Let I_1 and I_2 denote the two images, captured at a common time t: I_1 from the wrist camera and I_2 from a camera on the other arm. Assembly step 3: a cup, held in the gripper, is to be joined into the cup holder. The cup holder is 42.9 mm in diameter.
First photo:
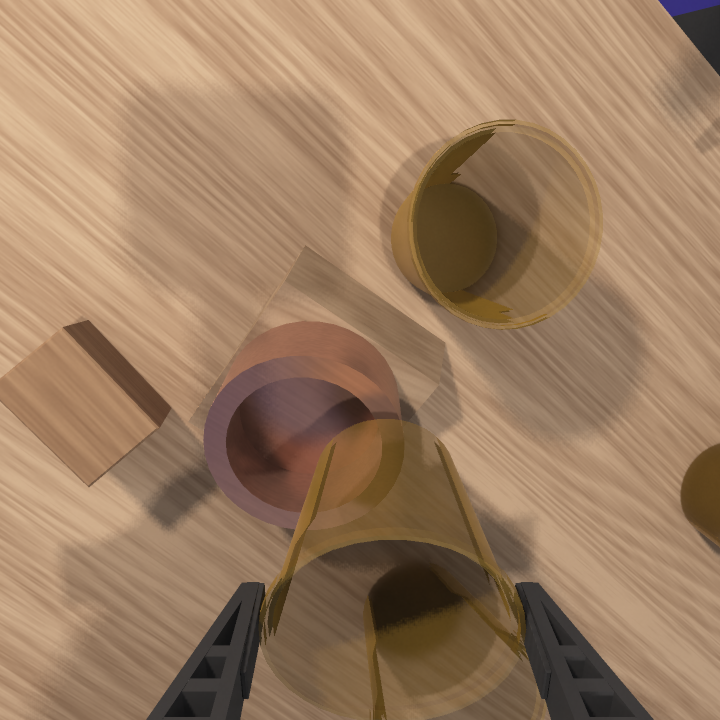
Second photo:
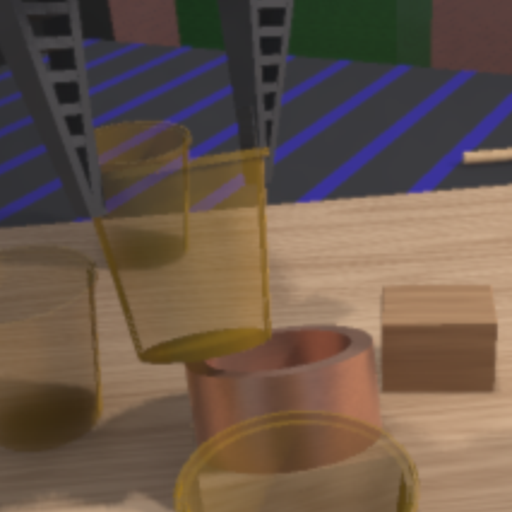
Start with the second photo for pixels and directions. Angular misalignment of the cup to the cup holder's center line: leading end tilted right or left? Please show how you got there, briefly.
Leading end at (205, 346)
50 mm back along its center line: (172, 163)
If it were straight, that would be at (177, 163)
The difference has a component of 5.6 px left
At about 3.79 px/mm, that's 5.6 / 3.79 = 1.5 mm
Its tail end leans asin(1.5 / 50) = 2° that way, so its leading end points right
Answer: right
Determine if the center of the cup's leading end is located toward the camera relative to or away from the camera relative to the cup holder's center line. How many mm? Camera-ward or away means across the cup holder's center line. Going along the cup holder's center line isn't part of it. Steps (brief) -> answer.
The second photo: leading end at (205, 346), cup holder at (278, 349)
The first photo: leading end at (385, 478), cup holder at (304, 448)
Let g be the gap along the axis, d the offset away from the second photo's camera, and s the offset to the right in the second photo
s ≈ -20.4 mm
In the second photo it looks 3.5 mm out along the axis: 0.97 g + 0.25 d + 0.01 s = 3.5
In the first photo it looks 4.3 mm out along the axis: 0.52 g + 0.74 d - 0.41 s = 4.3
Solving: g = 6.4 mm, d = -10.0 mm
Answer: toward, 10.0 mm
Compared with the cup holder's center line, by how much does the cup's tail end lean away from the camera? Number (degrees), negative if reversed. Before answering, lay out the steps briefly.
If it were straight, the cup would be seen about 76° from end-on
It's seen about 79° from end-on
Its tail end leans 79 - 76 = 3° away from the camera, so its leading end points toward the camera
Answer: 3
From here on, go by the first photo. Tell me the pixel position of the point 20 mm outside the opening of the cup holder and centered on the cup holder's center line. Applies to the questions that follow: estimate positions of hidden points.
(296, 491)
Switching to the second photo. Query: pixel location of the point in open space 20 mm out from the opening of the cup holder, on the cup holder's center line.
(269, 281)
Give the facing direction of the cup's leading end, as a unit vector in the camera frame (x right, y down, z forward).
[0.15, 0.97, 0.20]
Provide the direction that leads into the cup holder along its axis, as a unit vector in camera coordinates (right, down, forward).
[0.12, 0.96, 0.24]
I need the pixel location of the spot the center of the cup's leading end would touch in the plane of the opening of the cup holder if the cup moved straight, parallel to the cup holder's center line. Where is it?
(208, 368)
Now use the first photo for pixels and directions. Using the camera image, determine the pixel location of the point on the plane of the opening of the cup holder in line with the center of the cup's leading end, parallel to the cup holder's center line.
(384, 465)
